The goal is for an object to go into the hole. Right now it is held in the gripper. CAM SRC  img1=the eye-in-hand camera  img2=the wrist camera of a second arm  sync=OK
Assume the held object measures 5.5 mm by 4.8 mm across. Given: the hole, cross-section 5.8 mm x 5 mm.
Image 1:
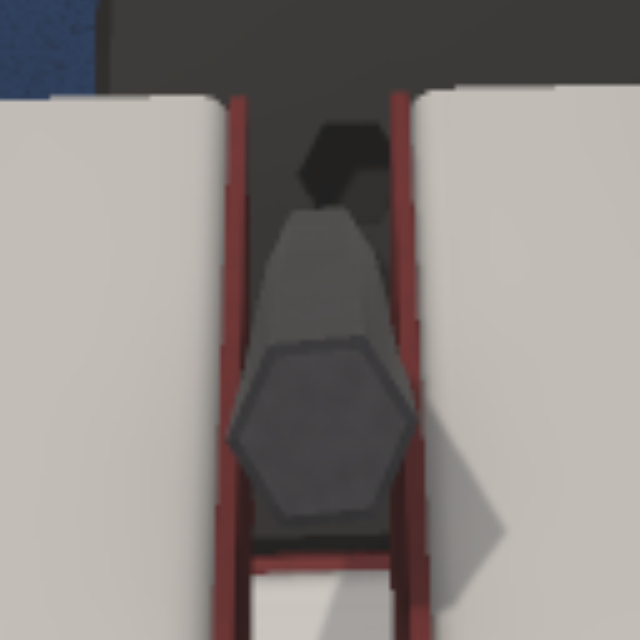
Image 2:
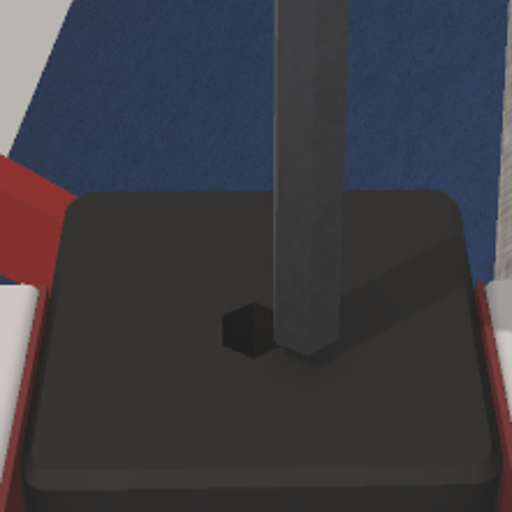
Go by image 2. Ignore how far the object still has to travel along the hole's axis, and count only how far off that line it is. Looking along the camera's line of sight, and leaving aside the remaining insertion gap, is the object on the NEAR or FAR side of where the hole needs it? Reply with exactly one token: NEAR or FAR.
NEAR
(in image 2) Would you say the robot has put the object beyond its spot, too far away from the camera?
No
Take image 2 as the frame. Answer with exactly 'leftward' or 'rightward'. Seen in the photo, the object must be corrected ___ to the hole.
leftward
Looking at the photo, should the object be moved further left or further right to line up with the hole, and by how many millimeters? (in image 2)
Further left, 4 mm
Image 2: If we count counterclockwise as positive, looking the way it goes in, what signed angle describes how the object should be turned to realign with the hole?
-4°
